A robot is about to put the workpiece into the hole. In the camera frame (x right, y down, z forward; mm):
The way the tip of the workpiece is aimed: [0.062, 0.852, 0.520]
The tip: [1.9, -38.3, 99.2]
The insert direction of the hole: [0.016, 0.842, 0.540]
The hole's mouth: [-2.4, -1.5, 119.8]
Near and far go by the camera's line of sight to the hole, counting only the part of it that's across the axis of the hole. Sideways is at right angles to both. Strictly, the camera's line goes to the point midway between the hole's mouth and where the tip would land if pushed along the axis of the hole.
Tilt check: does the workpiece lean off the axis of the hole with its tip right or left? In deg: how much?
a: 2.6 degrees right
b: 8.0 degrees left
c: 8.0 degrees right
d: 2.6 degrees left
a

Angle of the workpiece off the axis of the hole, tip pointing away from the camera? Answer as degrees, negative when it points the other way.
-1.3

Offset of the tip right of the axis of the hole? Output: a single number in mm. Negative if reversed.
5.1

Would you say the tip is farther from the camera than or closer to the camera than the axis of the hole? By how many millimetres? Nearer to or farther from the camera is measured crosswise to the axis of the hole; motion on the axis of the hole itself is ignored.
Farther, 2.6 mm
